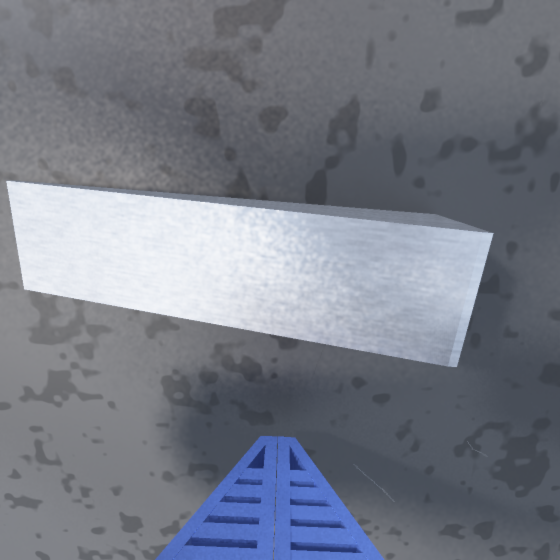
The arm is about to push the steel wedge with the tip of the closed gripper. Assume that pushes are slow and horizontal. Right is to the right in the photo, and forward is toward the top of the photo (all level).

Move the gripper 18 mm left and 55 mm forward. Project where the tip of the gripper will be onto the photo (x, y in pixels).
(205, 275)

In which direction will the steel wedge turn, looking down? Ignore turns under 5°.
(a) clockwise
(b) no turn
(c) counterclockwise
a

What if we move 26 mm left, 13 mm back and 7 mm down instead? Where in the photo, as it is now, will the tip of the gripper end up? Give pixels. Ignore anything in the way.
(201, 463)
